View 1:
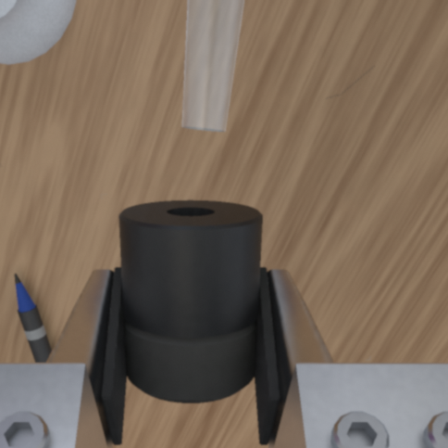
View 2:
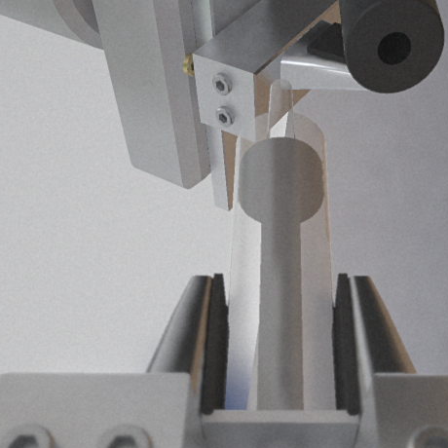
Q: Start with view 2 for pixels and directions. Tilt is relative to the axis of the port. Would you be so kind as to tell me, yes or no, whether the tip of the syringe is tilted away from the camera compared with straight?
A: No
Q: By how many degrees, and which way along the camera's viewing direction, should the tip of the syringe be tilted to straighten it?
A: 5° away from the camera
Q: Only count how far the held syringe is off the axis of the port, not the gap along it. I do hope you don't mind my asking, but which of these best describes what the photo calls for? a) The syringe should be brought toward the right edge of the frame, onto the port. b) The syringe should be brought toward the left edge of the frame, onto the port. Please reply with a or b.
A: a
